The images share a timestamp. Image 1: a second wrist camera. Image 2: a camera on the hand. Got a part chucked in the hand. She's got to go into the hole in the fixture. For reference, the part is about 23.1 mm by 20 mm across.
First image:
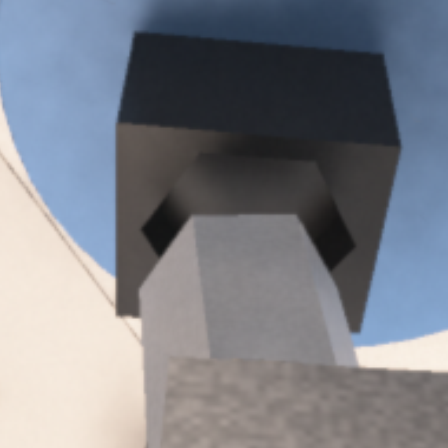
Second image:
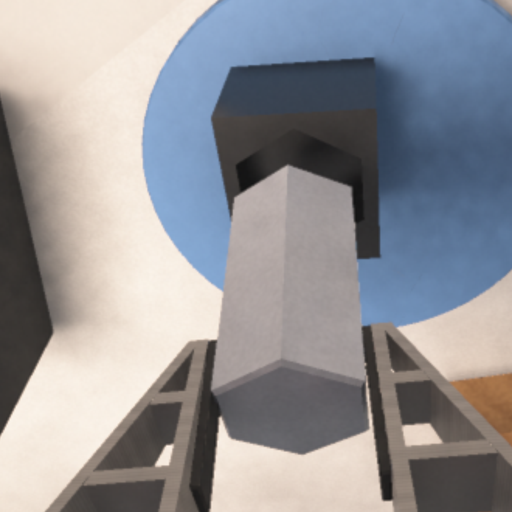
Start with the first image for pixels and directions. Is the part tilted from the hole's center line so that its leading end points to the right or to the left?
left
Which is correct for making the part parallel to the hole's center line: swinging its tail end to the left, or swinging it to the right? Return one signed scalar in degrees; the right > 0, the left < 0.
-7
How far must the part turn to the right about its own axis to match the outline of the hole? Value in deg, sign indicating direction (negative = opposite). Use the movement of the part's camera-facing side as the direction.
+1
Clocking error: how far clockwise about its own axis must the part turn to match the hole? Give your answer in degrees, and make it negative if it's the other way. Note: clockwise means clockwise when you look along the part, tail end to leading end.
+1
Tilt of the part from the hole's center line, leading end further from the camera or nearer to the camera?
further
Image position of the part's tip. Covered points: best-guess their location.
[238, 285]
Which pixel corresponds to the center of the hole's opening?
[248, 237]
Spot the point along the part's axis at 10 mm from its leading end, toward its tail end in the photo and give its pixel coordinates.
[248, 339]
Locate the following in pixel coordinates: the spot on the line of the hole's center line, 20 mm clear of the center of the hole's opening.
[247, 348]
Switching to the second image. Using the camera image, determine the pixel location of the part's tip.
[296, 215]
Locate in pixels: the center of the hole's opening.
[301, 192]
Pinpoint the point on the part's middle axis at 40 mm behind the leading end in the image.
[293, 411]
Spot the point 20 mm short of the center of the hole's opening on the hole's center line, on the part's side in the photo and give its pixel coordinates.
[292, 258]
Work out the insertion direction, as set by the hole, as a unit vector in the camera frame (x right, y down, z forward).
[0.08, -0.62, 0.78]
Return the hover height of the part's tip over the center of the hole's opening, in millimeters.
9 mm
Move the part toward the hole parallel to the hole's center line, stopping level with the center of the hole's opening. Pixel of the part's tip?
[300, 187]
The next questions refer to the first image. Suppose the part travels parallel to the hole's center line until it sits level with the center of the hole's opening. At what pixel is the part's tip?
[239, 237]
